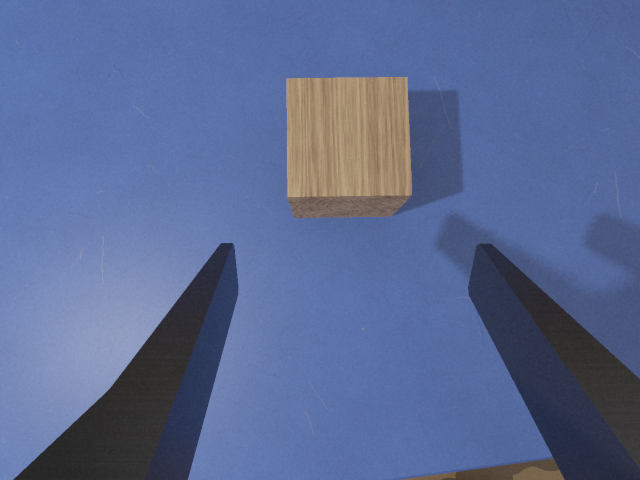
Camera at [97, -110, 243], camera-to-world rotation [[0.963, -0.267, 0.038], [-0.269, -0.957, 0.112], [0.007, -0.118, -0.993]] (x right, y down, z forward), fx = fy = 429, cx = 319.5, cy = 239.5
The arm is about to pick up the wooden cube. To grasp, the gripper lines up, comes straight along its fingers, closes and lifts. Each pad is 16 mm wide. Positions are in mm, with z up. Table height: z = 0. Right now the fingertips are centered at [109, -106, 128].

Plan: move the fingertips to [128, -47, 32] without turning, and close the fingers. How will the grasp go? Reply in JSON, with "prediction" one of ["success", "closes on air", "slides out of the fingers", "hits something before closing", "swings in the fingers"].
{"prediction": "success"}

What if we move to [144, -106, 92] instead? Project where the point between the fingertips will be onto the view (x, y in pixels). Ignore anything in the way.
[441, 245]

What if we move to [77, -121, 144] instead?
[240, 364]

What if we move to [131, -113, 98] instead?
[415, 274]

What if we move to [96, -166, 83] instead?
[354, 445]

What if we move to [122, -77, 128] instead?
[370, 153]

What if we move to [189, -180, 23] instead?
[531, 379]
